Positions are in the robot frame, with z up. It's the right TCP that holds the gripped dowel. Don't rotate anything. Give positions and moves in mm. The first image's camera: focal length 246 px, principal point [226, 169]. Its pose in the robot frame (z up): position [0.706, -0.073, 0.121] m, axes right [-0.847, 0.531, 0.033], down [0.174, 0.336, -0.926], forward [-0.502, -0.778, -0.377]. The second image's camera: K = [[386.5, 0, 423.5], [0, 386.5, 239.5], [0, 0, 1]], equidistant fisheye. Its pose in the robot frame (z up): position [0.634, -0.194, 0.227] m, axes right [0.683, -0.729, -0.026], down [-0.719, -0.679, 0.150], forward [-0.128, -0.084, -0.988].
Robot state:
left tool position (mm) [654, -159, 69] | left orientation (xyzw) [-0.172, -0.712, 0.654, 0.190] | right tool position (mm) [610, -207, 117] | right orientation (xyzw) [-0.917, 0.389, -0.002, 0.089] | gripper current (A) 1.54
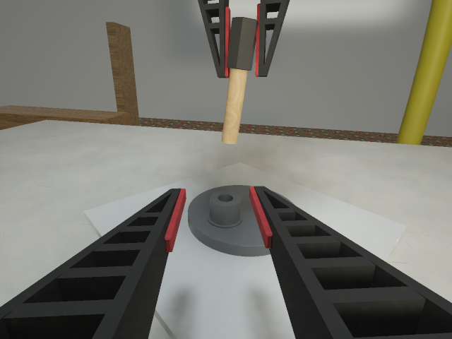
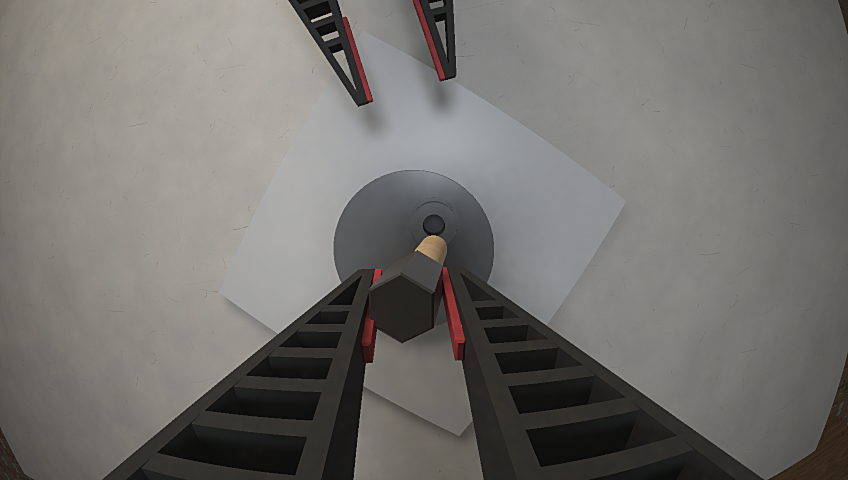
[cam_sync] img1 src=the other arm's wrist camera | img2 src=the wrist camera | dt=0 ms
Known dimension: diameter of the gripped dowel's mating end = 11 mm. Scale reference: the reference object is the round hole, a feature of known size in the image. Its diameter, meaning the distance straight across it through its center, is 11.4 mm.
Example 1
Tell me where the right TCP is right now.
[610, -207, 117]
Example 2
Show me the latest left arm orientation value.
[-0.172, -0.712, 0.654, 0.190]
